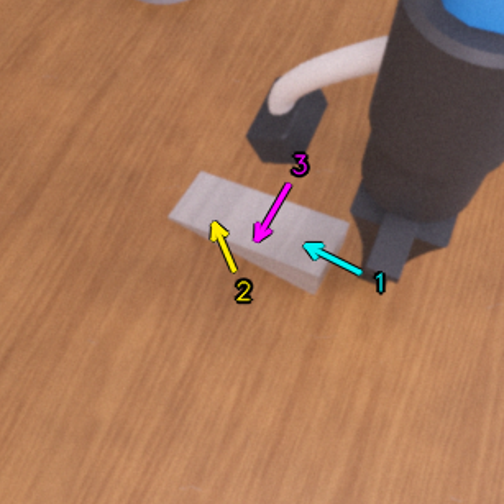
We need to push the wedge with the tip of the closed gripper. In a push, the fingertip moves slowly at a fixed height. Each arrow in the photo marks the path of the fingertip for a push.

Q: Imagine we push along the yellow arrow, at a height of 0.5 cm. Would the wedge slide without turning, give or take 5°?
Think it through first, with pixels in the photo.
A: The push goes from (234, 270) to (214, 224).
In the photo, it goes mostly up.
The center of mass is at (275, 234).
The push's line passes left of the center of mass.
Pushing up, left of the center of mass, turns it clockwise.
Answer: No
